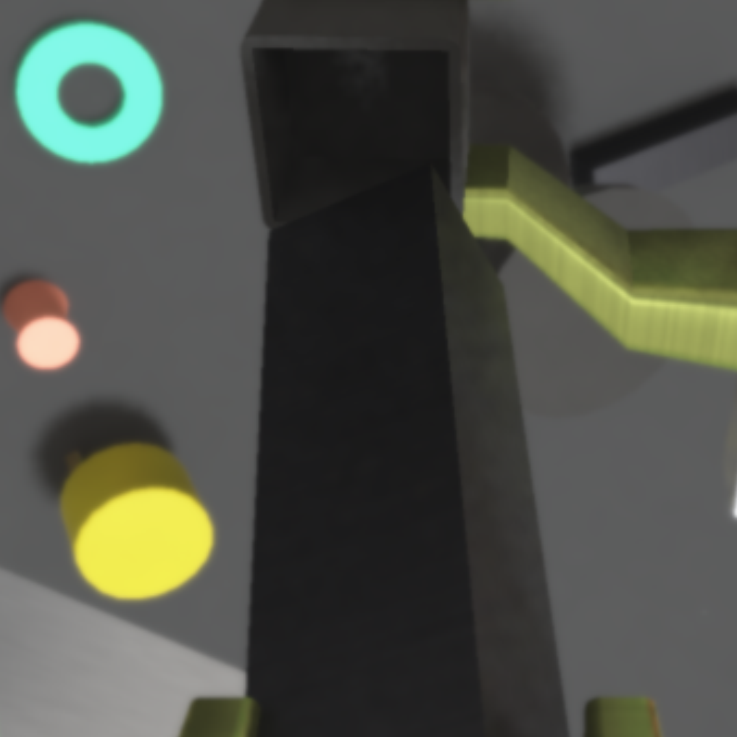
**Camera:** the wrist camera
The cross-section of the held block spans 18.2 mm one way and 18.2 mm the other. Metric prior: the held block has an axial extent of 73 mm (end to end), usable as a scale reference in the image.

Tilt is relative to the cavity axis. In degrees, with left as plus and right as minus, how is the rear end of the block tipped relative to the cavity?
-8°
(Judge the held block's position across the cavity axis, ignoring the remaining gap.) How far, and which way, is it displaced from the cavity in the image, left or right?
5.8 mm right
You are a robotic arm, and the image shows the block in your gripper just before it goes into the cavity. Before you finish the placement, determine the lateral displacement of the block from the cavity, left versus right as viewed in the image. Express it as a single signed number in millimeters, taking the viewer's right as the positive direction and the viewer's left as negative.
+5.8 mm
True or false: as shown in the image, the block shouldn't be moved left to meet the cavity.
False
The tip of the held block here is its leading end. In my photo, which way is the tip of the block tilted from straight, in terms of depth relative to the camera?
Toward the camera
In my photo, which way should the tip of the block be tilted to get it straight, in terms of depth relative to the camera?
Away from the camera
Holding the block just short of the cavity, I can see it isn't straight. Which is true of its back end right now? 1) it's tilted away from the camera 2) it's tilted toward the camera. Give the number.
1
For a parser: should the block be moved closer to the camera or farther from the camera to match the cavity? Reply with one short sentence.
It should be moved closer to the camera.
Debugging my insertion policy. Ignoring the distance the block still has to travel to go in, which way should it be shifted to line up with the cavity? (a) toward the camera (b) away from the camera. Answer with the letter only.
a
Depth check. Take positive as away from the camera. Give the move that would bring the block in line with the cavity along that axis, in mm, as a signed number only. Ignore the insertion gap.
-9.3
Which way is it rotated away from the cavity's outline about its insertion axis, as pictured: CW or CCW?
CCW
